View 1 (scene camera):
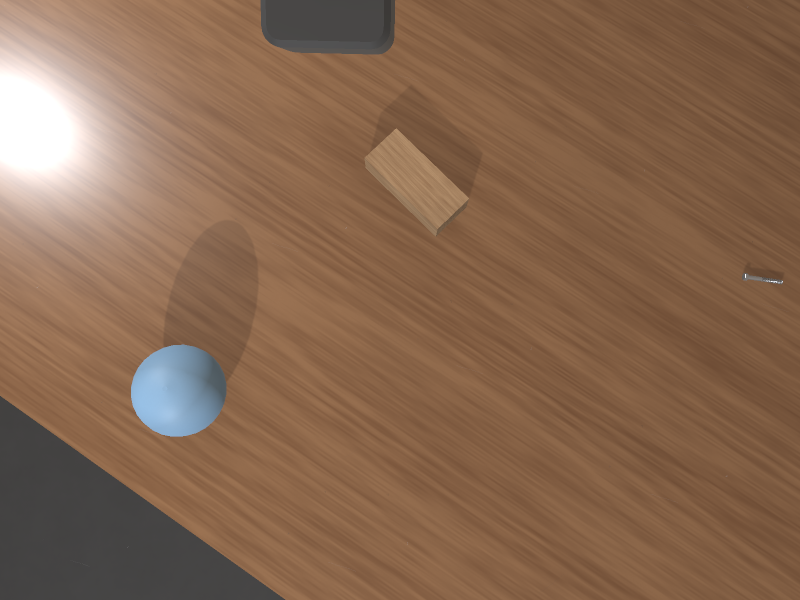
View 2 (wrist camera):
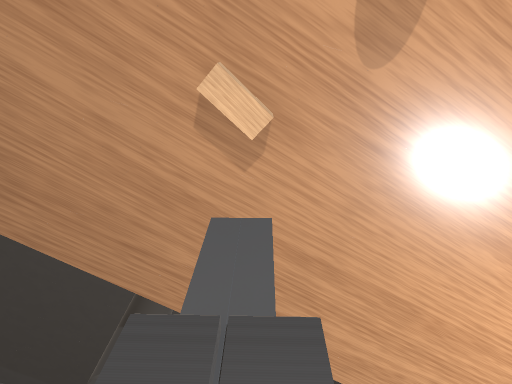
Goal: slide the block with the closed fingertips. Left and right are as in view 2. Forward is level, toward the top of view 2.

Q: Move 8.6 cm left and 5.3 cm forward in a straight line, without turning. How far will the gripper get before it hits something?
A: All the way
